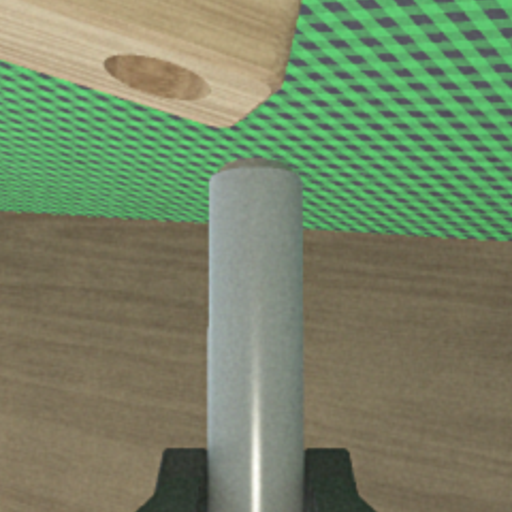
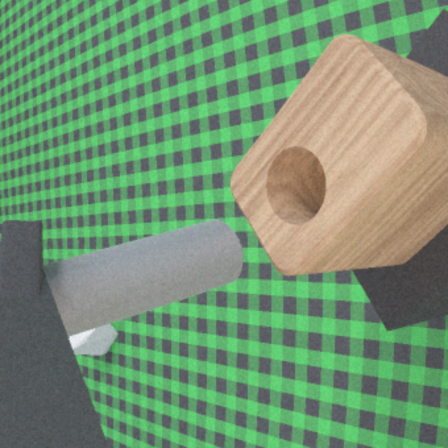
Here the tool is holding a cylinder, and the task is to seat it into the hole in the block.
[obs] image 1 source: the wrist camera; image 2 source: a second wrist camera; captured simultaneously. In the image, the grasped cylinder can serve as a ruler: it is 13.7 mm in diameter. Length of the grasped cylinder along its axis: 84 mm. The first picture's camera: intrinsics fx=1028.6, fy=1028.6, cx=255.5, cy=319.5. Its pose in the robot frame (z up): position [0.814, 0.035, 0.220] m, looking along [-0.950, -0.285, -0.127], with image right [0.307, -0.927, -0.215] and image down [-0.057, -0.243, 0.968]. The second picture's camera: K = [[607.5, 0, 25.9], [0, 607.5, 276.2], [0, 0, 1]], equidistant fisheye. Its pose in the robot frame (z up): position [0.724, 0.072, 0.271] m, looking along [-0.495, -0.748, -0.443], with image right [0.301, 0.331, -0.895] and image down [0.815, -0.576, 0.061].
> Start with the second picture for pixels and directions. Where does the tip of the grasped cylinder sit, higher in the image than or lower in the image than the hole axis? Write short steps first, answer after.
Tip at (227, 249), hole at (295, 185)
Gap along the axis ≈ 9.6 mm
Pushed straight in, it lands at (257, 248)
Its miss has a component of 62.7 px toward the bottom of the picture
Scale that way ≈ 4.7 px/mm
Offset = 62.7 / 4.7 = 13.3 mm
Answer: Lower
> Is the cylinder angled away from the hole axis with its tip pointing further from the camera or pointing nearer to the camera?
Nearer
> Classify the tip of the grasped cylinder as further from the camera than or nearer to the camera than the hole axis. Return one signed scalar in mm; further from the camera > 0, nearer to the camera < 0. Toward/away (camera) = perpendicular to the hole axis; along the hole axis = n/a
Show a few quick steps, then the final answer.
The second picture: tip at (227, 249), hole at (295, 185)
The first picture: tip at (255, 168), hole at (157, 78)
Let g be the gap along the axis, d the offset away from the second picture's camera, and s the offset downward in the second picture
s ≈ 13.4 mm
In the second picture it looks 13.5 mm out along the axis: 0.62 g + 0.78 d - 0.07 s = 13.5
In the first picture it looks 8.8 mm out along the axis: 0.95 g + 0.24 d - 0.22 s = 8.8
Solving: g = 9.6 mm, d = 10.9 mm
Answer: 10.9
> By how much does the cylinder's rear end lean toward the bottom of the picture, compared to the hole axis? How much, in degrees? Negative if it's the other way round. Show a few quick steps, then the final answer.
Tip at (227, 249)
30 mm back along its center line: (106, 286)
If it were straight, that would be at (111, 255)
The difference has a component of 31.8 px toward the bottom of the picture
At about 5.42 px/mm, that's 31.8 / 5.42 = 5.9 mm
Its rear end leans asin(5.9 / 30) = 11° that way, so its tip points toward the top of the picture
Answer: 11
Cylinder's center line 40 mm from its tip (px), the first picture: (255, 439)
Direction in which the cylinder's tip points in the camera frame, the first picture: [0.00, -0.99, 0.16]
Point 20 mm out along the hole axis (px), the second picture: (229, 181)
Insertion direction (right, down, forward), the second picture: [0.89, -0.06, 0.44]
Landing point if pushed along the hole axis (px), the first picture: (269, 106)
